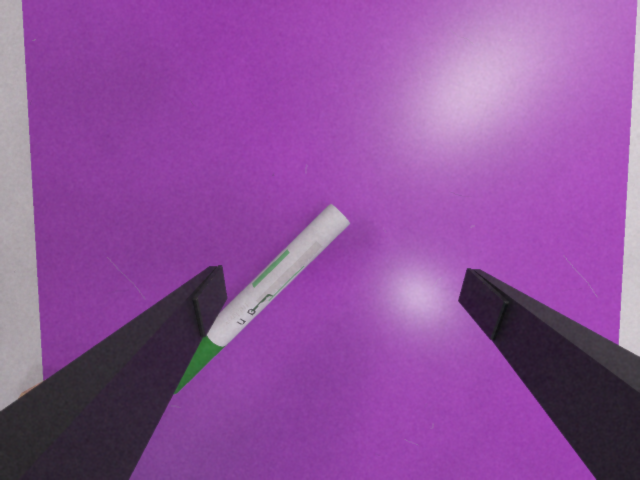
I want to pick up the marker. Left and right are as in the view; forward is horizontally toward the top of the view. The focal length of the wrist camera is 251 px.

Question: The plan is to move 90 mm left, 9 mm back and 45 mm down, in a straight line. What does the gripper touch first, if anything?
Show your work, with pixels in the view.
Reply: Path of the gripper's tip: (343, 283) to (177, 281)
Height above the table: 55 mm to 10 mm
After 89 mm, a finger hits the marker at (276, 286).
Answer: The marker

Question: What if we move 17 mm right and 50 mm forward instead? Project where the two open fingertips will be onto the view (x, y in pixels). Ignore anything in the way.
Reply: (268, 151) and (510, 155)
